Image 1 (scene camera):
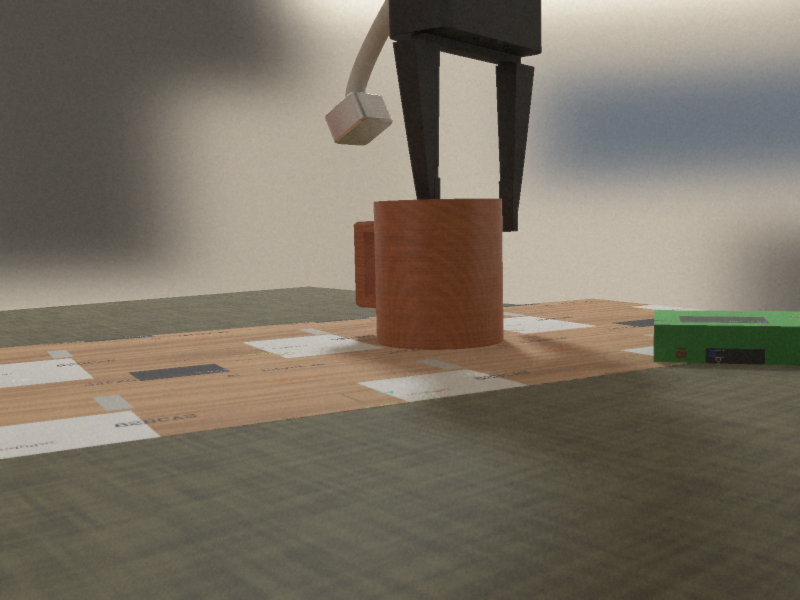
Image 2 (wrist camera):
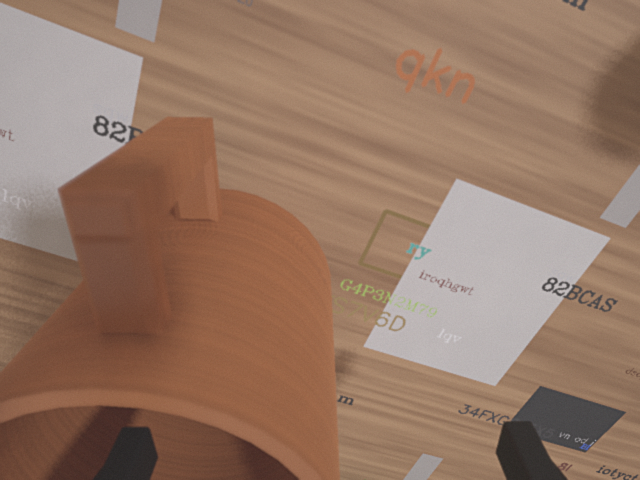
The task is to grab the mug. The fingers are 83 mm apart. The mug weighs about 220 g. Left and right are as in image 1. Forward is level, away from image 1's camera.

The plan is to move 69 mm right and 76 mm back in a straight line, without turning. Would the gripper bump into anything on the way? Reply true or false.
true
